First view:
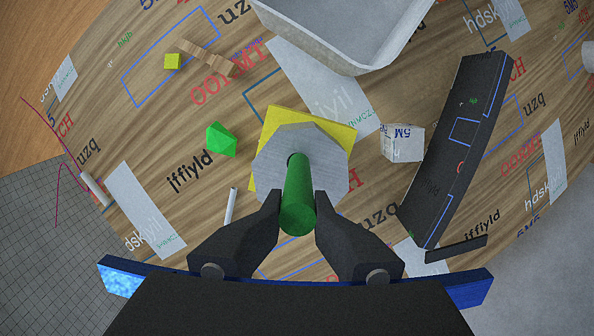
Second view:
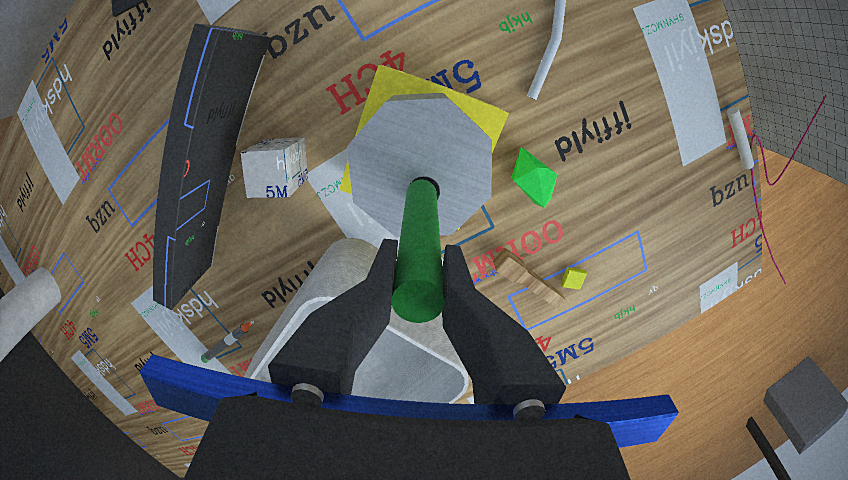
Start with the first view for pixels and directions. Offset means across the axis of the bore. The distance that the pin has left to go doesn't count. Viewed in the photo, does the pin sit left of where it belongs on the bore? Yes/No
No

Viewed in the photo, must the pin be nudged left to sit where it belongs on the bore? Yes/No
Yes
